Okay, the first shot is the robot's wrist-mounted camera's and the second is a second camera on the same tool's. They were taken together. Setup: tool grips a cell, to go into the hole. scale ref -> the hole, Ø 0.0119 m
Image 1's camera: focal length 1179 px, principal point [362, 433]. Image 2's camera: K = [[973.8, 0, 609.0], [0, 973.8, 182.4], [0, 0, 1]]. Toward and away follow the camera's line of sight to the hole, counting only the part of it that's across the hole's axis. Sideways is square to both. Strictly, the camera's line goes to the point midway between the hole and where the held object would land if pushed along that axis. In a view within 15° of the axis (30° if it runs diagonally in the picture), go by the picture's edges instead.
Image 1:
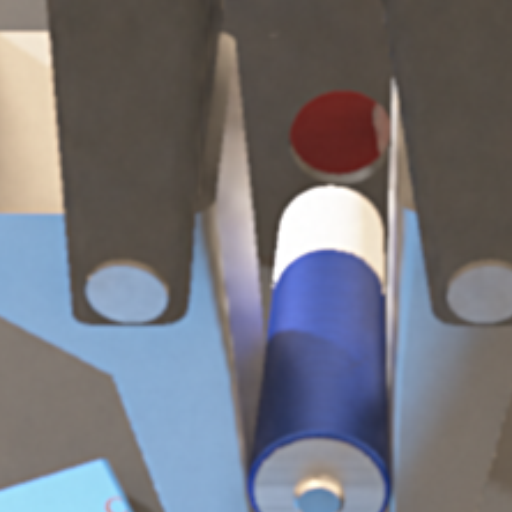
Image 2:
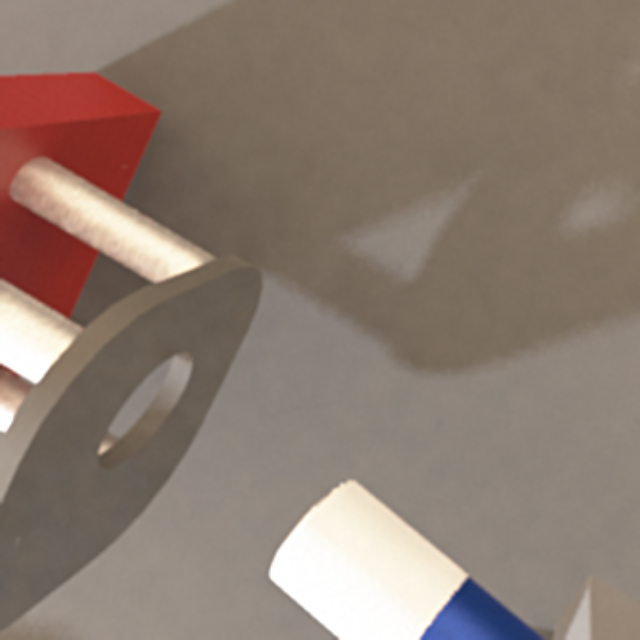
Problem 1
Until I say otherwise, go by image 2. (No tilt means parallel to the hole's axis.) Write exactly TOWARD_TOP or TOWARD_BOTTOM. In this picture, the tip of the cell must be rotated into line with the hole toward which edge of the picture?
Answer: TOWARD_BOTTOM
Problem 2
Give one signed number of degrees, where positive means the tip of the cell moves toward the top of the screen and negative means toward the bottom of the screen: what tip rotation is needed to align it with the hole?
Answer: -8
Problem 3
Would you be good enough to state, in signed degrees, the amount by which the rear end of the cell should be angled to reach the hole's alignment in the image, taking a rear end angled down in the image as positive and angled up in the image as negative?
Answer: -8°
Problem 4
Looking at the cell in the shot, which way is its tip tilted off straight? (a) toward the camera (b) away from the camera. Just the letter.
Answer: b
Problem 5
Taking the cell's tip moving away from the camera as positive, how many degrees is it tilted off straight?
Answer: 4°
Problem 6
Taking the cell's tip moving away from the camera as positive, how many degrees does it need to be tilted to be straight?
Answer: -4°
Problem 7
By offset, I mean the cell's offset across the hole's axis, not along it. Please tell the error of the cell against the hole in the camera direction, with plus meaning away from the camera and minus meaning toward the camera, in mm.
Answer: +2.1 mm
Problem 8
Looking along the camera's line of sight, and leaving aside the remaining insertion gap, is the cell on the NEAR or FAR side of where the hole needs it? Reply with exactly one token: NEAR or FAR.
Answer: FAR
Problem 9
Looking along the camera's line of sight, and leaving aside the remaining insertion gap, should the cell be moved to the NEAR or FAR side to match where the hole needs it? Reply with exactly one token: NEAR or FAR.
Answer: NEAR
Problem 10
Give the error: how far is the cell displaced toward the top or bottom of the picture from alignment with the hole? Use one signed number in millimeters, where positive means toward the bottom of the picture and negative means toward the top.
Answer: +1.2 mm
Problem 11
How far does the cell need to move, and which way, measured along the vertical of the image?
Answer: 1.2 mm toward the top
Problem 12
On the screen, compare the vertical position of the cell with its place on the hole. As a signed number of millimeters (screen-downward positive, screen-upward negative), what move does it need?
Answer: -1.2 mm
